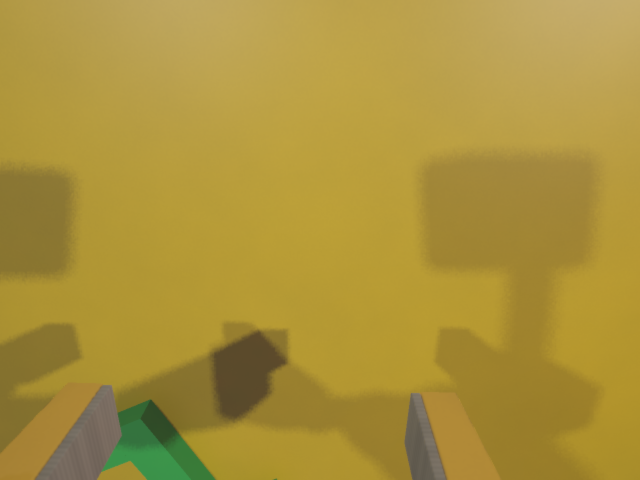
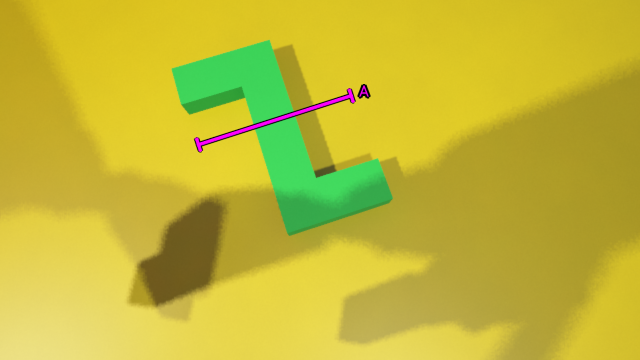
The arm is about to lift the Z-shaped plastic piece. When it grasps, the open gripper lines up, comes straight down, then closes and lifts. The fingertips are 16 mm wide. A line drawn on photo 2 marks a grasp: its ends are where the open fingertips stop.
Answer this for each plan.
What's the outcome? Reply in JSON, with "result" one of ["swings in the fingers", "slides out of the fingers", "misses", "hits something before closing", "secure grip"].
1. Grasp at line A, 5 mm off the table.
{"result": "secure grip"}
